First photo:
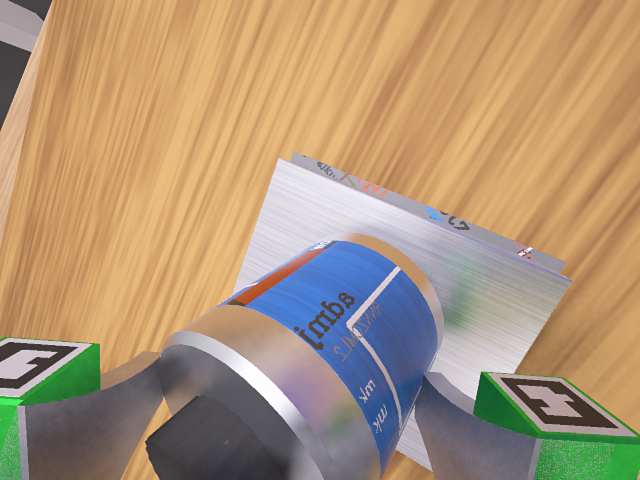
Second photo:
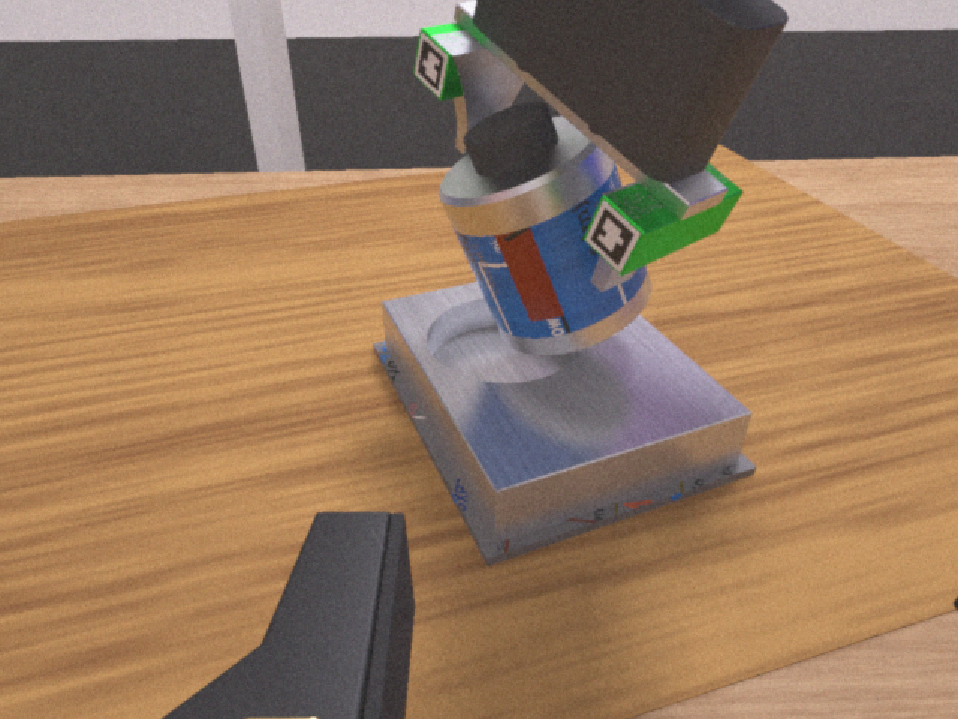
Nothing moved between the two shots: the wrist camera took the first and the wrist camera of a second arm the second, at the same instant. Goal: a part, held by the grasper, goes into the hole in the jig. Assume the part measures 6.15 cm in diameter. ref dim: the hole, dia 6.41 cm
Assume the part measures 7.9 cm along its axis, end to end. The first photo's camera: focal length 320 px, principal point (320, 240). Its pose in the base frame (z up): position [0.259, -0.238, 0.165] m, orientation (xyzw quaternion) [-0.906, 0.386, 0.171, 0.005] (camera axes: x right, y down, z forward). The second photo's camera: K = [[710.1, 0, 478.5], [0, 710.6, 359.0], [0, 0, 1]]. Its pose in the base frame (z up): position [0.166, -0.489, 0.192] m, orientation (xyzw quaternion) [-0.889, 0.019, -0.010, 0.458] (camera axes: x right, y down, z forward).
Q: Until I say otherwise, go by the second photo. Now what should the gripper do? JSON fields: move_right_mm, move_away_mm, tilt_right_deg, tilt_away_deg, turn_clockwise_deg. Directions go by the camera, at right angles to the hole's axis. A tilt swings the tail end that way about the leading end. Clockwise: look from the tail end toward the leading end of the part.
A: {"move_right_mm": -28.3, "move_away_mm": 2.6, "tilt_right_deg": 22, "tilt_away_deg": 1, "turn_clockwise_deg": 0}
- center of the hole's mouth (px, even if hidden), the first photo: (319, 321)
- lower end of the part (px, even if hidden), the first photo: (363, 304)
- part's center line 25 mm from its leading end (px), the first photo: (329, 343)
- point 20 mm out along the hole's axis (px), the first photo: (304, 338)
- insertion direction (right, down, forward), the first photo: [0.31, -0.12, 0.94]
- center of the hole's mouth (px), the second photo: (503, 336)
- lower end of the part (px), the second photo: (575, 309)
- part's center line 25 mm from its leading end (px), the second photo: (555, 256)
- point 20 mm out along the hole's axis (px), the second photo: (504, 294)
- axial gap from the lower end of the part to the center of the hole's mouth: 16.5 mm
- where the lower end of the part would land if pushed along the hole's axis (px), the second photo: (572, 343)
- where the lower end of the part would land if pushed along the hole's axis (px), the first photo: (370, 292)
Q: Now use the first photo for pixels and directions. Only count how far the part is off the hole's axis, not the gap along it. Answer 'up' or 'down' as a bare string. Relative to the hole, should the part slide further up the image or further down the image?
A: down
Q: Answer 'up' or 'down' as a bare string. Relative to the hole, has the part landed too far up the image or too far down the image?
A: up
